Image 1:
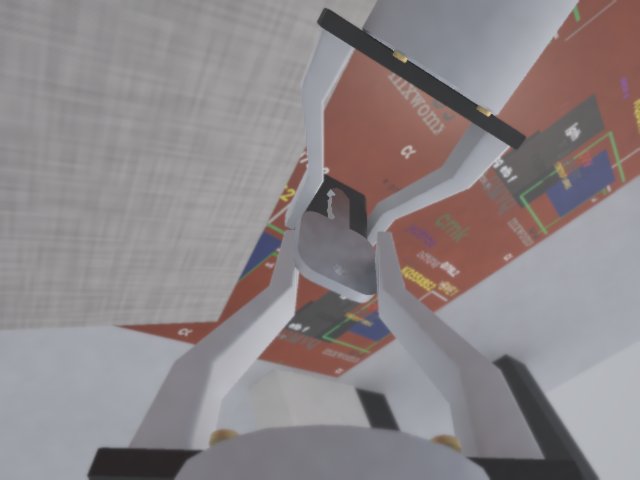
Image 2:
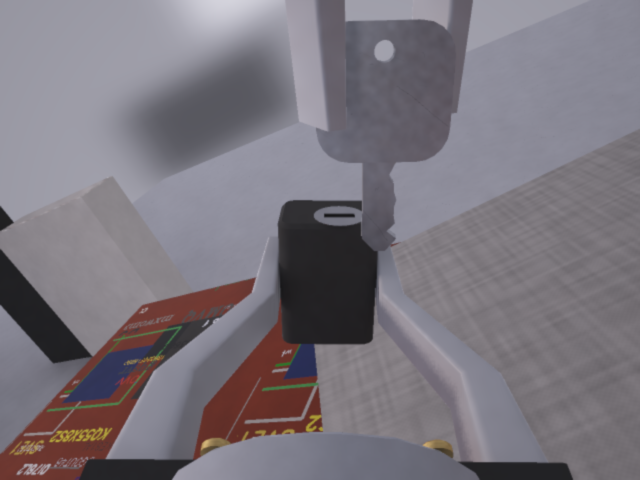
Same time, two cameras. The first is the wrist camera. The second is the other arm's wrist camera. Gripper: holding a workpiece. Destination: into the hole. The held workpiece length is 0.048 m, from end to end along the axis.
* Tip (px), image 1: (337, 191)
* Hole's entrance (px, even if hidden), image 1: (325, 244)
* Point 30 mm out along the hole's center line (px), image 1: (320, 299)
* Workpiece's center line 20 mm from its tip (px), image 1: (337, 226)
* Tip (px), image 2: (379, 248)
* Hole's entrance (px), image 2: (339, 215)
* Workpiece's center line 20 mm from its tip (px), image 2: (381, 163)
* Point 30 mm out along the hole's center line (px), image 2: (341, 102)
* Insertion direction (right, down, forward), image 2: [-0.01, 0.90, 0.43]
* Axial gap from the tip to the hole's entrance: 1.6 mm
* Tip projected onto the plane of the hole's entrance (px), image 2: (378, 254)
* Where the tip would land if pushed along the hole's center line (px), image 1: (337, 189)
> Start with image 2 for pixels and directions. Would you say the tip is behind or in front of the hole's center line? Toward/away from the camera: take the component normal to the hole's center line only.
In front
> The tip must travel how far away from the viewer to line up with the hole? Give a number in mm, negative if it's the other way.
22.9
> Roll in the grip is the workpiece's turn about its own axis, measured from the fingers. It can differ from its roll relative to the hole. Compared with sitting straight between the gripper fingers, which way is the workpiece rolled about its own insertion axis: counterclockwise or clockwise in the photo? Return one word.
clockwise
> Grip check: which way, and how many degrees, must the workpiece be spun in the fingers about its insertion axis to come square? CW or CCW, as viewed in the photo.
CCW 32°
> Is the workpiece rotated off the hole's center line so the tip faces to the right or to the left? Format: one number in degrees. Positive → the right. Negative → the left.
2
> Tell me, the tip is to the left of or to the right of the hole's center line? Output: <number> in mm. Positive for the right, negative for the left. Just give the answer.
10.1
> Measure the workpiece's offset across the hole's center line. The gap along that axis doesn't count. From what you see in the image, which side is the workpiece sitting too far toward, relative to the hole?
The right
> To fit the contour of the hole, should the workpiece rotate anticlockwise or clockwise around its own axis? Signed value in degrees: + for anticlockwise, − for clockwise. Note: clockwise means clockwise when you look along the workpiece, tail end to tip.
1
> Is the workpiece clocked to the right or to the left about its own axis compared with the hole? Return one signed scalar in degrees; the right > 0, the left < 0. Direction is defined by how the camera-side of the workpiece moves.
-1
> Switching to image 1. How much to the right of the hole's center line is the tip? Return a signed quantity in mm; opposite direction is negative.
3.1
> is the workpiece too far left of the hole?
no
